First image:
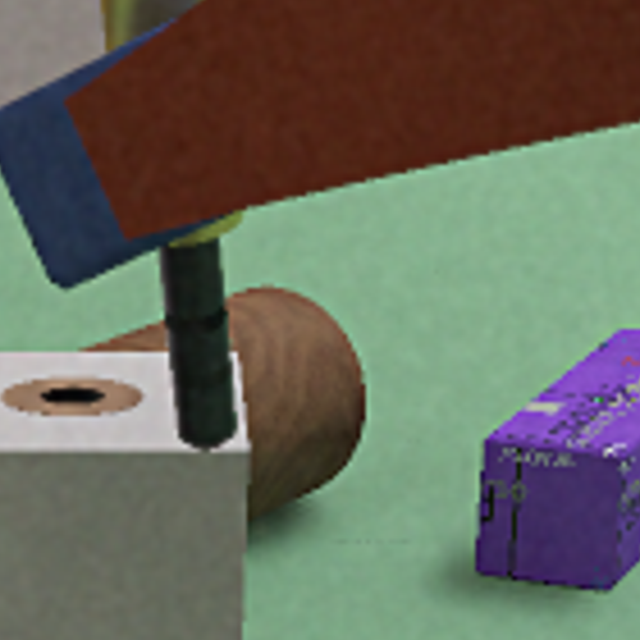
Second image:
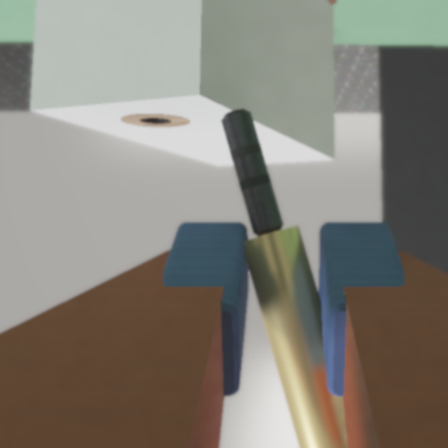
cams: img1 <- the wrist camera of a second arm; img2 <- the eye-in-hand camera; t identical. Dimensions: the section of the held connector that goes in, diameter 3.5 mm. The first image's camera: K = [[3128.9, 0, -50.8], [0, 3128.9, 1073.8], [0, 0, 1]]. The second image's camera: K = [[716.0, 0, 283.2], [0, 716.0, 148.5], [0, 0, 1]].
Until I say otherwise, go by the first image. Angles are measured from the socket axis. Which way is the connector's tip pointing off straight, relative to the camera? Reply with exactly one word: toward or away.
away

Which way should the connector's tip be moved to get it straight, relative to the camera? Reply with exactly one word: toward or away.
toward

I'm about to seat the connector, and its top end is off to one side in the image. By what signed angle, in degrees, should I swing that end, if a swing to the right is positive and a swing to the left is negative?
7°

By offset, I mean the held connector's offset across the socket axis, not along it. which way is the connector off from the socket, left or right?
right

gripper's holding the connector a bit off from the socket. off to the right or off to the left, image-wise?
to the right

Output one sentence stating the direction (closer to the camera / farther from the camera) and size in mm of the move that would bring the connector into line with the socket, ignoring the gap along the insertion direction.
Move it 14.8 mm farther from the camera.
